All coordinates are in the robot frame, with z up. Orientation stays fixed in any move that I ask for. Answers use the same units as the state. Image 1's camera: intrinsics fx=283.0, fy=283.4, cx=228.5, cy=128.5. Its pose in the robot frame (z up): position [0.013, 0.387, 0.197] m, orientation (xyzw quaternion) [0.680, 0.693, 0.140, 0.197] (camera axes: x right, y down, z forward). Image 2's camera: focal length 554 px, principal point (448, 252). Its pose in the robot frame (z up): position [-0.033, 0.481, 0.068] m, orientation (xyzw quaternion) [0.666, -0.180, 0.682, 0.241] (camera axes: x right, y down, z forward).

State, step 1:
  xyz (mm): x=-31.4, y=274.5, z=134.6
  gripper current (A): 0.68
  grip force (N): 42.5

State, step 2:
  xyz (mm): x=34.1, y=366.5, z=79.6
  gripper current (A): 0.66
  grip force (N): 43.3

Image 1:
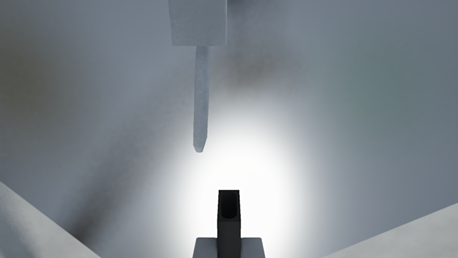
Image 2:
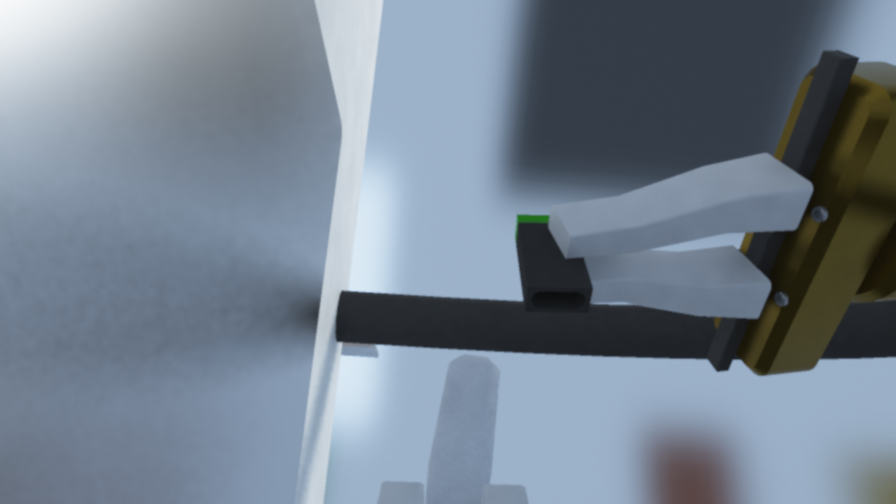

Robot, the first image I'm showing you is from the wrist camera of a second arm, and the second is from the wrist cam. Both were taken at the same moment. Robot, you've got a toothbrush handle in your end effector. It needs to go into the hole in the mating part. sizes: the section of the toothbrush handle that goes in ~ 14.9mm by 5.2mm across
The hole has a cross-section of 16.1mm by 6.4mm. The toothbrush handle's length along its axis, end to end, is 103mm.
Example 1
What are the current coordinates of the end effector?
x=34.1, y=366.5, z=79.6

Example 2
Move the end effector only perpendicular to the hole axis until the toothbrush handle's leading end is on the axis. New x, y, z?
x=33.6, y=381.8, z=102.6

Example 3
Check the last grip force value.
43.3 N
